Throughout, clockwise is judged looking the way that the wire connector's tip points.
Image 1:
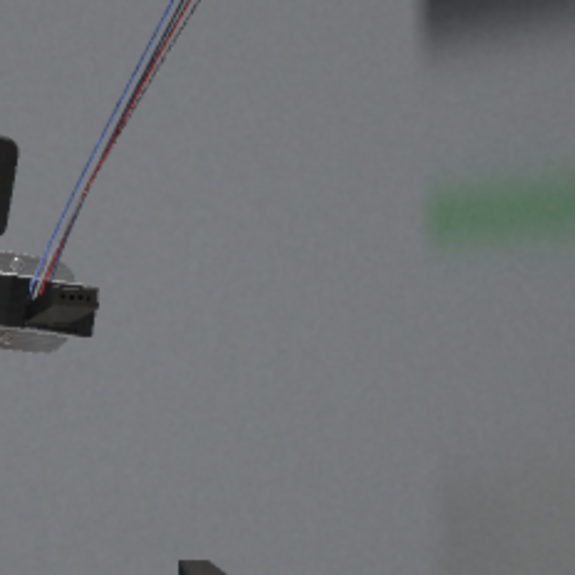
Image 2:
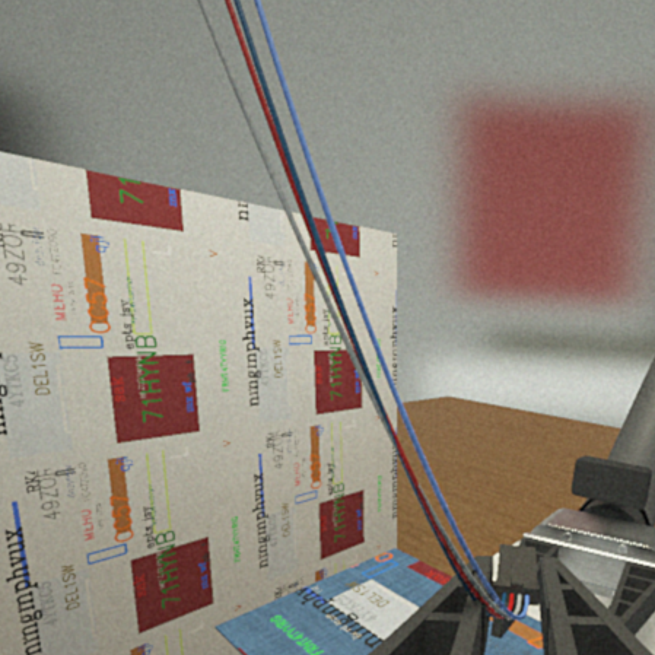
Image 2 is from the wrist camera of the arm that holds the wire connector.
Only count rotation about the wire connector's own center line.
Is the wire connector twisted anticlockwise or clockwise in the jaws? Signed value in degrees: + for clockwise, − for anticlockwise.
5
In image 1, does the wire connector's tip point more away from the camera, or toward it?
toward
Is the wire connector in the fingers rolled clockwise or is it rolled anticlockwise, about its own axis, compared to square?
clockwise
